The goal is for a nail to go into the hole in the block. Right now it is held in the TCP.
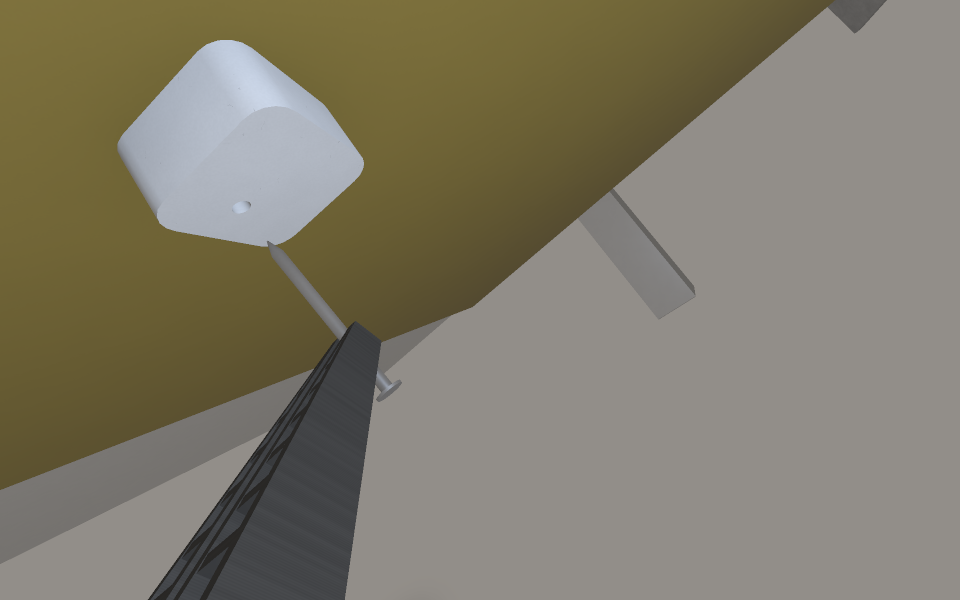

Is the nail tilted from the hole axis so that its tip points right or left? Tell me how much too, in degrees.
Left, 5°
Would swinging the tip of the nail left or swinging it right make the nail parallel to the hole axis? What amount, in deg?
Right, 5°
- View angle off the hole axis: 55°
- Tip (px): (267, 241)
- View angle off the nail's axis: 55°
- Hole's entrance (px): (241, 207)
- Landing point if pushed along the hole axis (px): (246, 208)
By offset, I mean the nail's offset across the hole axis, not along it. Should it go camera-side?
Yes.
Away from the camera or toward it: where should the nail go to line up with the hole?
Toward it
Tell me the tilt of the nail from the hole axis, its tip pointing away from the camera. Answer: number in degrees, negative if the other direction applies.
5
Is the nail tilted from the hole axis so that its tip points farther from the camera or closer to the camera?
Farther
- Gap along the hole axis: 16.1 mm
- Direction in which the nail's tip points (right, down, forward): [-0.67, -0.72, 0.19]
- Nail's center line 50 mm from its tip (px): (348, 340)
